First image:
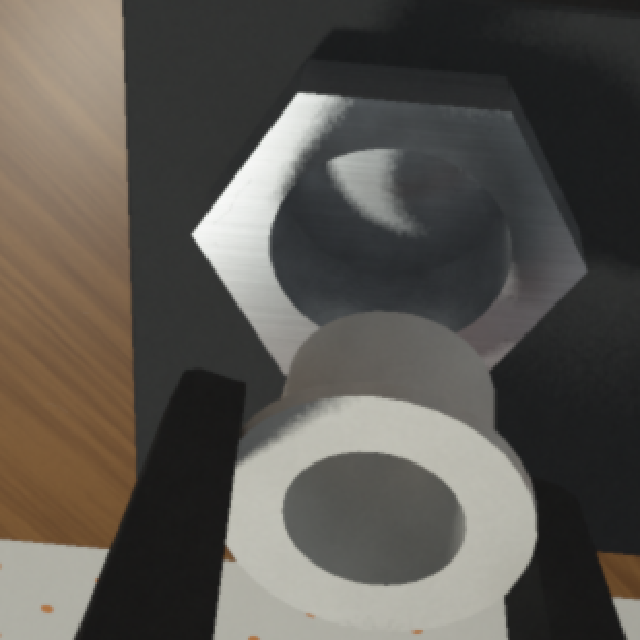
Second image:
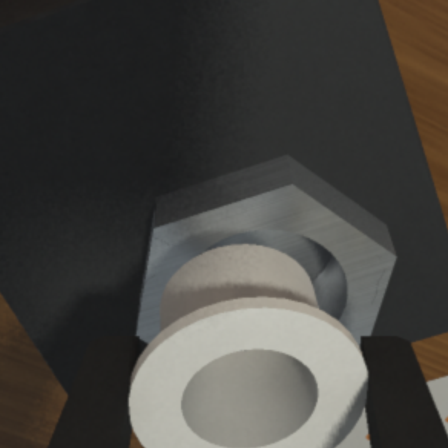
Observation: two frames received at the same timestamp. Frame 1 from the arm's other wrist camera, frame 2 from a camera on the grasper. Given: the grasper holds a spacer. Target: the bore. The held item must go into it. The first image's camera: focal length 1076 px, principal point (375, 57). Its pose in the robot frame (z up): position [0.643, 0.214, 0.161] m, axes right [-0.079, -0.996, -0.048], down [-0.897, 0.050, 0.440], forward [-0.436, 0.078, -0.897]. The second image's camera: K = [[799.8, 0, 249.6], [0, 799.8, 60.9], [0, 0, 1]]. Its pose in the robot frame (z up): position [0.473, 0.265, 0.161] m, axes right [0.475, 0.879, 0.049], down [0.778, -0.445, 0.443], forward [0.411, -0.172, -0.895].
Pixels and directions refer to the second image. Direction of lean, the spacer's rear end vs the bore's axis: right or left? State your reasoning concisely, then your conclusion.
Leading end at (237, 306)
10 mm back along its center line: (244, 355)
If it were straight, that would be at (240, 356)
The difference has a component of 4.0 px right
At about 6.9 px/mm, that's 4.0 / 6.9 = 0.6 mm
Its rear end leans asin(0.6 / 10) = 3° that way, so its leading end points left
Final answer: right

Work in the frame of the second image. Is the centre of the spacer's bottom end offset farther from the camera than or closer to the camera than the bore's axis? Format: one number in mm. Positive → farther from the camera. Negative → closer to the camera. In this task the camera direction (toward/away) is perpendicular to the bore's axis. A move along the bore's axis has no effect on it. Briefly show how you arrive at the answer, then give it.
The second image: leading end at (237, 306), bore at (263, 297)
The first image: leading end at (390, 394), bore at (389, 252)
Let g be the gap along the axis, d the offset away from the second image's camera, and s the offset to the right in the second image
s ≈ -4.4 mm
In the second image it looks 1.0 mm out along the axis: 0.68 g + 0.73 d + 0.02 s = 1.0
In the first image it looks 16.3 mm out along the axis: 0.59 g - 0.76 d - 0.25 s = 16.3
Solving: g = 12.6 mm, d = -10.2 mm
Final answer: -10.2
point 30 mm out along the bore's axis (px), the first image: (378, 438)
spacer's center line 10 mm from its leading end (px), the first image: (381, 460)
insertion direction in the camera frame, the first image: [0.05, -0.44, 0.90]
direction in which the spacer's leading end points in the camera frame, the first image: [0.11, -0.43, 0.90]
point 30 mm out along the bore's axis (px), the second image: (277, 446)
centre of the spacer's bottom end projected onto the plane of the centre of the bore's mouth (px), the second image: (235, 254)
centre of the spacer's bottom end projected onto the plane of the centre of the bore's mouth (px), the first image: (393, 324)

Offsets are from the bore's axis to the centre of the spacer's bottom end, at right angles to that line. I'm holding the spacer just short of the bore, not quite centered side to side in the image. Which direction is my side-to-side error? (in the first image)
Rightward.

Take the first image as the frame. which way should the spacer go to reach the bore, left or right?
left
